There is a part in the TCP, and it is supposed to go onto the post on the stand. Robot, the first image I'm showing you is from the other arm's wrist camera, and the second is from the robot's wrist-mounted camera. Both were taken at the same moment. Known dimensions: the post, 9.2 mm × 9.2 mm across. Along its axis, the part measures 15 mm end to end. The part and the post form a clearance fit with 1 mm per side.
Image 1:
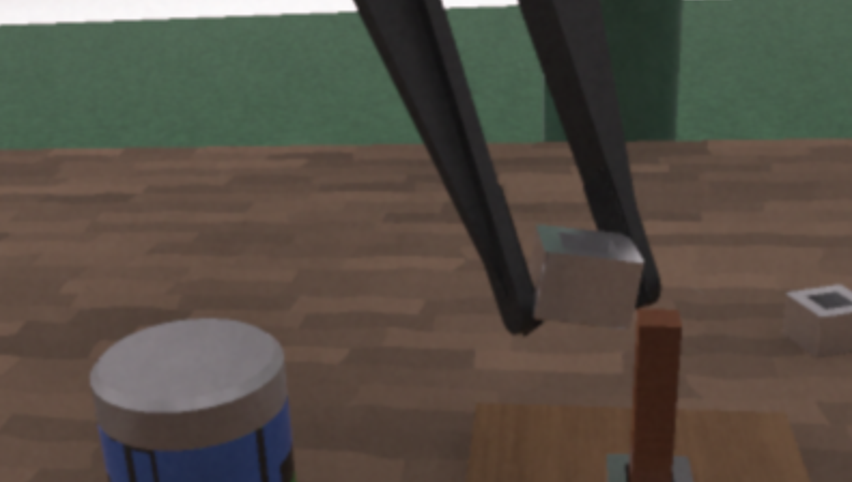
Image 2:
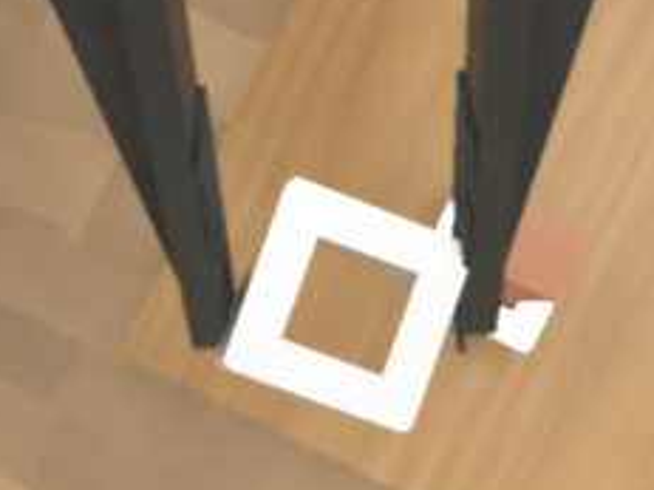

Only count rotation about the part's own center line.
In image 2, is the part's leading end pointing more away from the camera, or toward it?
away

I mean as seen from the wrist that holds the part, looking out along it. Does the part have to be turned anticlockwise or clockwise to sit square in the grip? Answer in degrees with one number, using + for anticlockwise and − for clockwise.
23

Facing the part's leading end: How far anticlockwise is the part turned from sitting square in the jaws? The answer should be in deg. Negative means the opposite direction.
23

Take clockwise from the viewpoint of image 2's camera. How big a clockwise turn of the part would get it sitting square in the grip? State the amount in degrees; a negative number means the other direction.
-23

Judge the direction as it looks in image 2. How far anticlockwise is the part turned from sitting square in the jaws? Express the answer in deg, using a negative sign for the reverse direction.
-23
